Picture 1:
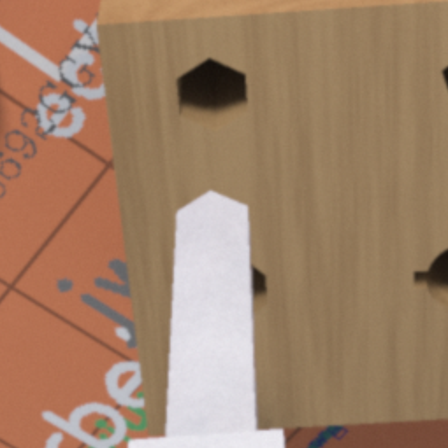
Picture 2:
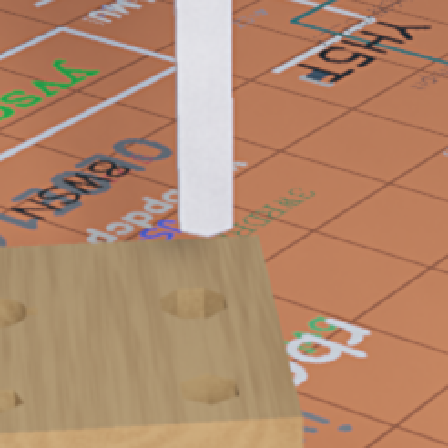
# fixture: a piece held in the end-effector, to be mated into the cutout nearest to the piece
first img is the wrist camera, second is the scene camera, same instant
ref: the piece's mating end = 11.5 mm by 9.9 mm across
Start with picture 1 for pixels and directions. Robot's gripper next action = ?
Shift the piece 5 mm toward the camera. Then slide it straight in.
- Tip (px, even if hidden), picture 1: (214, 224)
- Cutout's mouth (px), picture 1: (212, 95)
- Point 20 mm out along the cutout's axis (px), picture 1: (212, 150)
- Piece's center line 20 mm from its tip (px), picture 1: (213, 298)
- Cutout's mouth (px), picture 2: (209, 389)
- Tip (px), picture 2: (205, 226)
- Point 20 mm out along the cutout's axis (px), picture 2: (208, 298)
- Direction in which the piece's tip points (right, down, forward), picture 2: [-0.02, 0.88, 0.48]
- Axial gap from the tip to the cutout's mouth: 33 mm
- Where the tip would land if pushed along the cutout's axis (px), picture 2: (207, 376)
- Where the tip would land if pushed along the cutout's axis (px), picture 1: (214, 124)

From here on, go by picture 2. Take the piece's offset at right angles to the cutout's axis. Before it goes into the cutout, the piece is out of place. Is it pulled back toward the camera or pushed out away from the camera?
Pushed out

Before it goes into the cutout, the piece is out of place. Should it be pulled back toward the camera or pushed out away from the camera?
Pulled back
